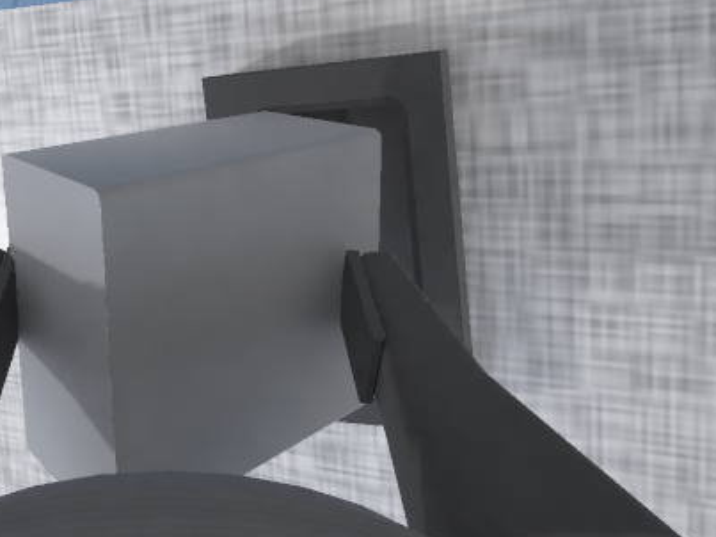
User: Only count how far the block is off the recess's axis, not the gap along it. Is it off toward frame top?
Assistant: Yes

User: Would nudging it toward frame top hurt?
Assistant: Yes

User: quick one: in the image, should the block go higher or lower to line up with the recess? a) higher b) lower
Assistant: b

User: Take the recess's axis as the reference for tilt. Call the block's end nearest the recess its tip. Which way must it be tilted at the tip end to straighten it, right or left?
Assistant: left

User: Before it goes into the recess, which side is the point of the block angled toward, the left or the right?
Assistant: It's angled toward the right.

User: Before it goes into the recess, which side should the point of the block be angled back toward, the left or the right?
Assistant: It should be angled back toward the left.

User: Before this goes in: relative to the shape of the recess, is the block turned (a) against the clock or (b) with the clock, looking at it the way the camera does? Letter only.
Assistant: b

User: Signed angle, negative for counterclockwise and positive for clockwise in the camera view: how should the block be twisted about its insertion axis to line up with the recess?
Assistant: -8°

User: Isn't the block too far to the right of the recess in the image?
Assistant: Yes
